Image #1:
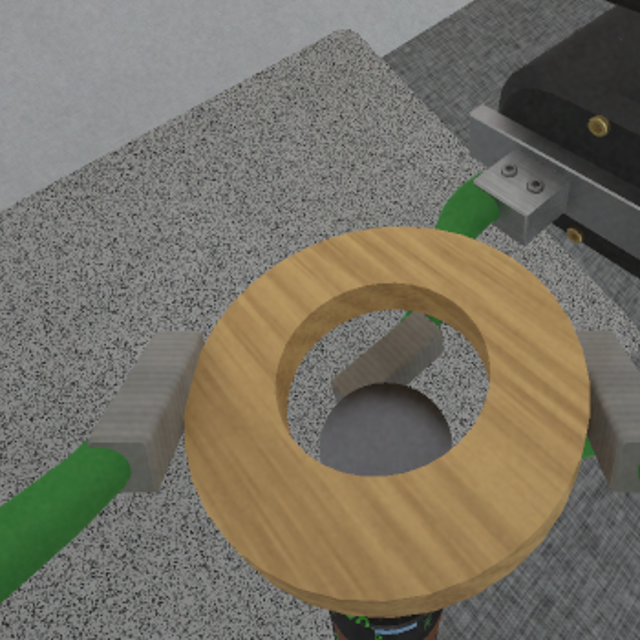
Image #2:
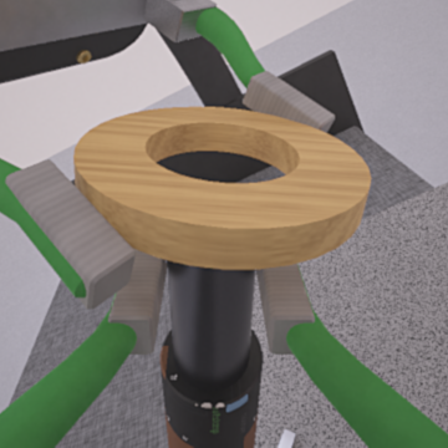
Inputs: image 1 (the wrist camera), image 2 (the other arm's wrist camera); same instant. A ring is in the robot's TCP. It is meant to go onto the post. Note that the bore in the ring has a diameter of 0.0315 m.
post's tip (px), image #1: (386, 442)
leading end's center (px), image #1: (387, 392)
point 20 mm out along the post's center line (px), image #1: (386, 375)
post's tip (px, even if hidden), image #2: (211, 217)
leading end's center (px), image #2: (219, 179)
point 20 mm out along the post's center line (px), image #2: (211, 140)
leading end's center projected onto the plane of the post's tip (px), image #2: (219, 221)
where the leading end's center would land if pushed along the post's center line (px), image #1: (387, 428)
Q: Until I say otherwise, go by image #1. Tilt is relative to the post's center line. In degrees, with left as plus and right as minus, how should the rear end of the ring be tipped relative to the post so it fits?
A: -7°
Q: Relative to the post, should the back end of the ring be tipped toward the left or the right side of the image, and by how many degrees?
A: Toward the right side, 7 degrees
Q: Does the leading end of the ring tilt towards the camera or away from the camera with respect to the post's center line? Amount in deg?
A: away, 1°
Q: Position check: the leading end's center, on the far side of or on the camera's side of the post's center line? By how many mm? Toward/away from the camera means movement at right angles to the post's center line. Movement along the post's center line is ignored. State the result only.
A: far side, 2.4 mm
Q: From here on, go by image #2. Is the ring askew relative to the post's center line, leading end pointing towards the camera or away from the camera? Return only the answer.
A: towards
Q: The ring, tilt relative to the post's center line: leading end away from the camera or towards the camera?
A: towards
